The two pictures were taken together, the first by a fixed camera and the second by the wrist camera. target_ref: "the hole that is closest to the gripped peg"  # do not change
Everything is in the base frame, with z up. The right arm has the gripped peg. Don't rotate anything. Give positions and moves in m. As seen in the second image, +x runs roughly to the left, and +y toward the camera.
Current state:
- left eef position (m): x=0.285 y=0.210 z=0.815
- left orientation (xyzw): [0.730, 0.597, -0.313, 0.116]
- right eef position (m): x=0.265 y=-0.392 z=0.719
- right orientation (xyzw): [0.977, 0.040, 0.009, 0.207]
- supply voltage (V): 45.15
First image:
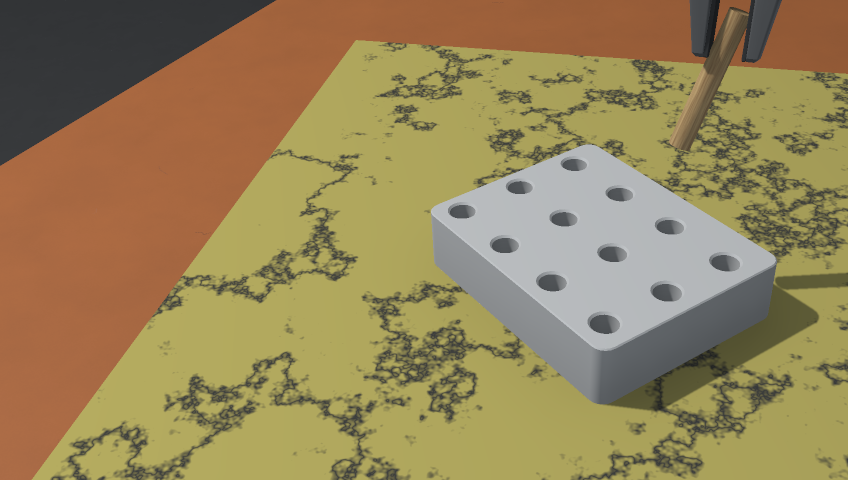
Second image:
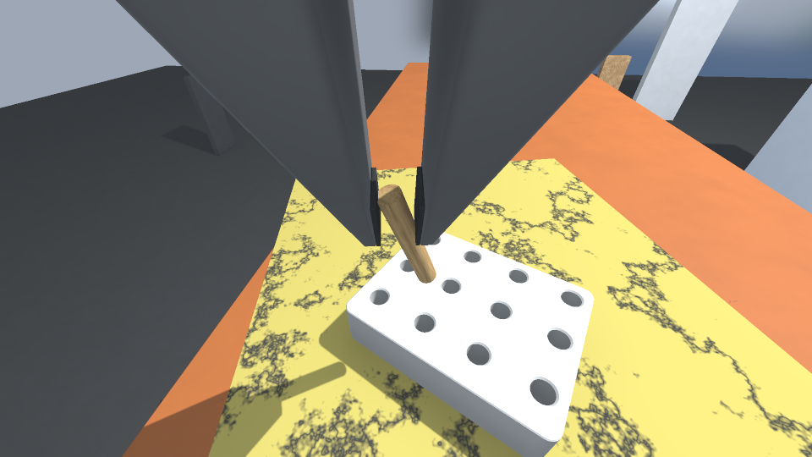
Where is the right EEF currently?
x=0.265 y=-0.392 z=0.719
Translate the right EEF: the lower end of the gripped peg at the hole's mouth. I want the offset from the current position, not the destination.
x=0.000 y=-0.001 z=-0.045
